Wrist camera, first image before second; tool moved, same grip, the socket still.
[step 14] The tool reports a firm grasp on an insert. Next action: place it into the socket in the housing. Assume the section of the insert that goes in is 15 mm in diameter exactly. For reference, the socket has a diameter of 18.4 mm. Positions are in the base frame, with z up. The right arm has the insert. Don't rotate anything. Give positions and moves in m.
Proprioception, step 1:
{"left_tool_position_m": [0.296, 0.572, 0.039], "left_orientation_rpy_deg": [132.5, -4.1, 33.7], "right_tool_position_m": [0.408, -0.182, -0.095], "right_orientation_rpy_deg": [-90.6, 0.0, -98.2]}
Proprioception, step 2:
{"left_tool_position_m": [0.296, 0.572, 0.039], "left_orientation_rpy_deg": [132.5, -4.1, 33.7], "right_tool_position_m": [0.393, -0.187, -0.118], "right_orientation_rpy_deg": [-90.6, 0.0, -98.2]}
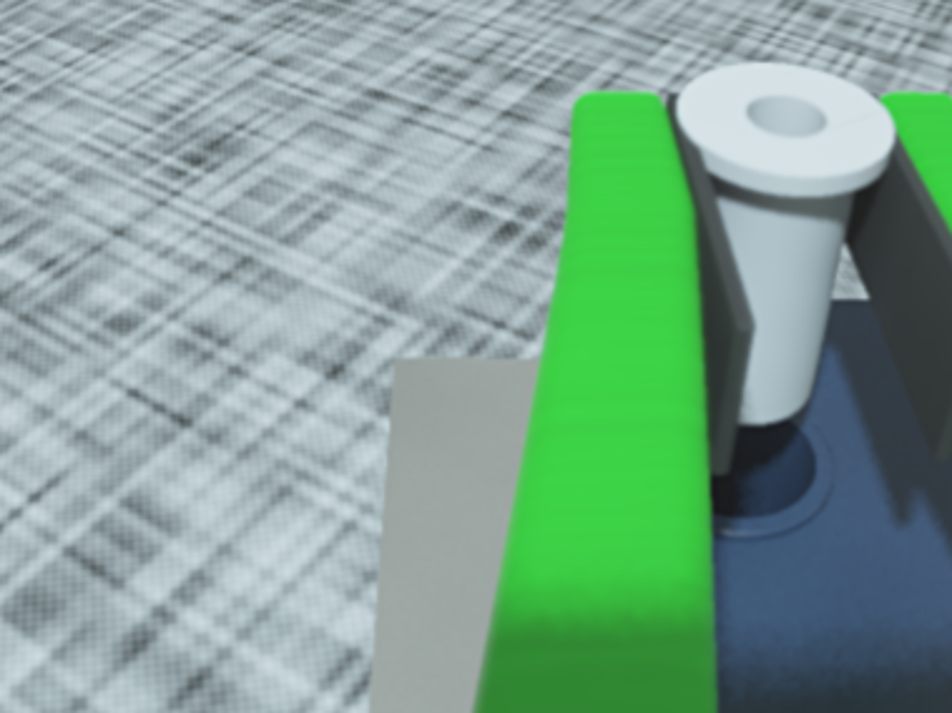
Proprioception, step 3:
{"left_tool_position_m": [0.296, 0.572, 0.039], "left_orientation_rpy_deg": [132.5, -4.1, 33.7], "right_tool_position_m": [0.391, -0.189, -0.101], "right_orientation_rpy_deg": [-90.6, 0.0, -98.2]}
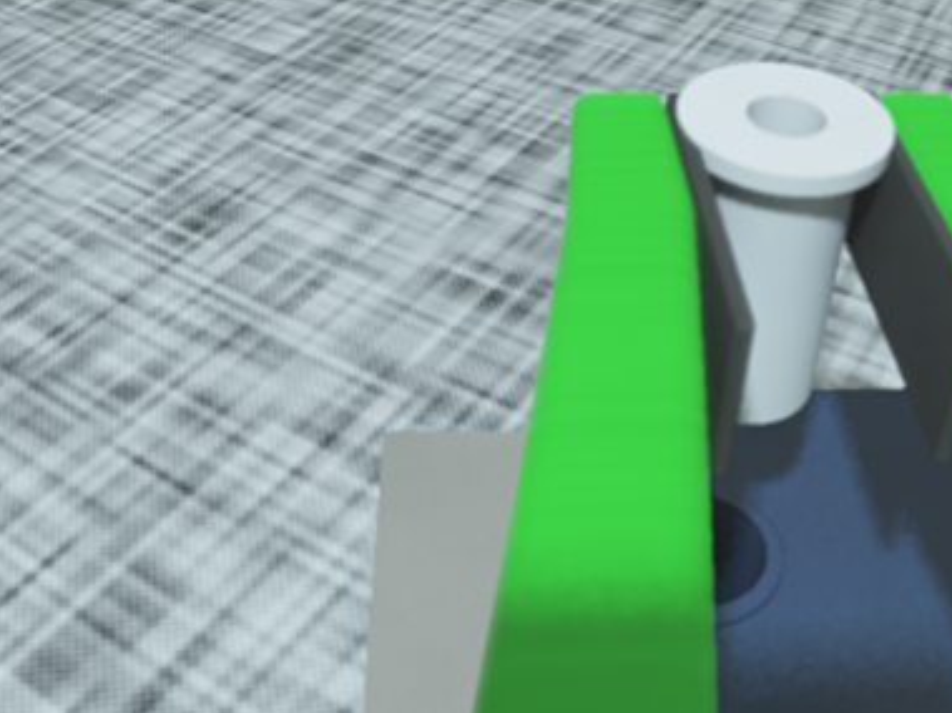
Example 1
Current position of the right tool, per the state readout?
[0.391, -0.189, -0.101]
